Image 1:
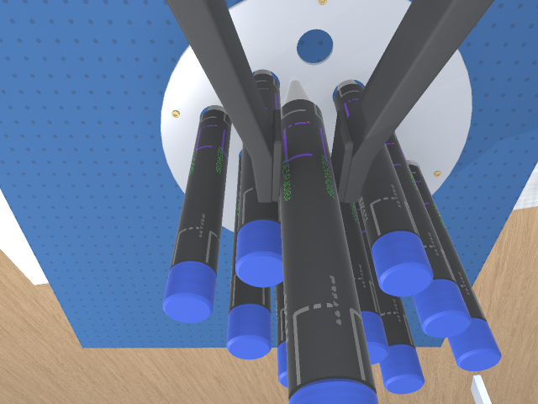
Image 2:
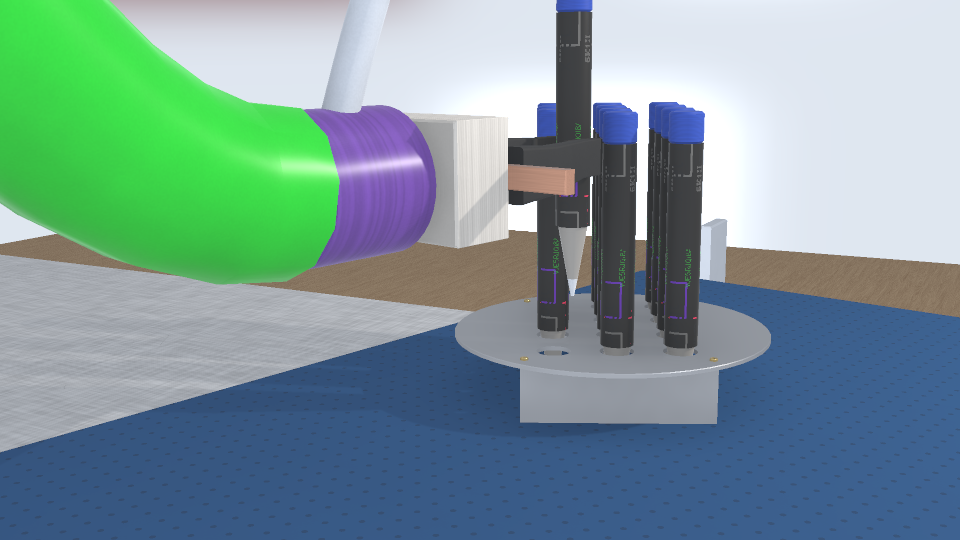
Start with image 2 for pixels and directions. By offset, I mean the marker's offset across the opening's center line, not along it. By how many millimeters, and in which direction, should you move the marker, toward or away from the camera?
7.1 mm away from the camera

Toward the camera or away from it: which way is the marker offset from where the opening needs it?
Toward

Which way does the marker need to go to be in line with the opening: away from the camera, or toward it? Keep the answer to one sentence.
It needs to go away from the camera.

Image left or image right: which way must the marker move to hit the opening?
Image left

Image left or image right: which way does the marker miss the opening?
Image right
